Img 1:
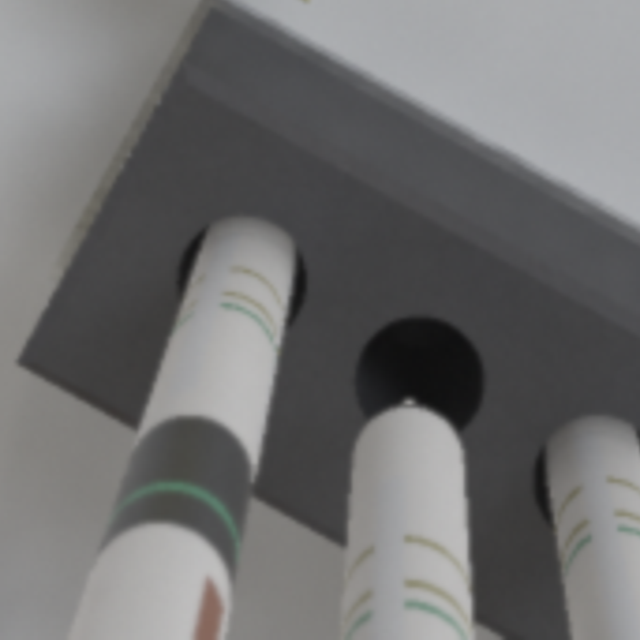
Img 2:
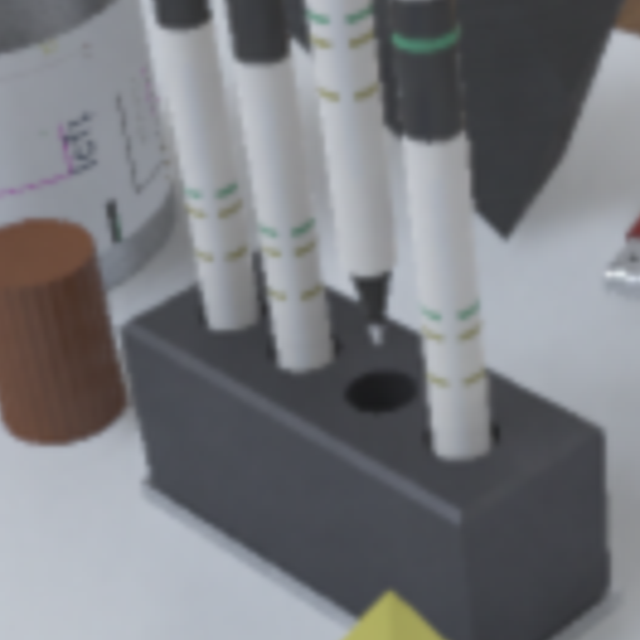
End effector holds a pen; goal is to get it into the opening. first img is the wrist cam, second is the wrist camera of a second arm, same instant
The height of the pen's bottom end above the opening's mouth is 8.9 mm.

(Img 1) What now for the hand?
It's lined up and straight, so guide it straight in.
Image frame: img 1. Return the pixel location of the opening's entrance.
(419,381)
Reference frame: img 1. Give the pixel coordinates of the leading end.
(408,405)
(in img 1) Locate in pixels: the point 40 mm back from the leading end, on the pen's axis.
(406,607)
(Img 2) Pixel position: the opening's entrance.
(381,391)
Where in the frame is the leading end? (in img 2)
(379,342)
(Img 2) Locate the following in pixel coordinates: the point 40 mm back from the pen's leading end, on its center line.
(347,78)
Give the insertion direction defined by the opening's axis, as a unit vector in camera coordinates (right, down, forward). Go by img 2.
[0.03, 0.79, 0.62]
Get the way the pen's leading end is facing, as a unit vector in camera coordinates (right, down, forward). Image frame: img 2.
[0.04, 0.79, 0.62]
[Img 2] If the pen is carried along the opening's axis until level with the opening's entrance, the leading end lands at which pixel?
(385,395)
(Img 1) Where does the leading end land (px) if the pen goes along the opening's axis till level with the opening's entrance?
(408,371)
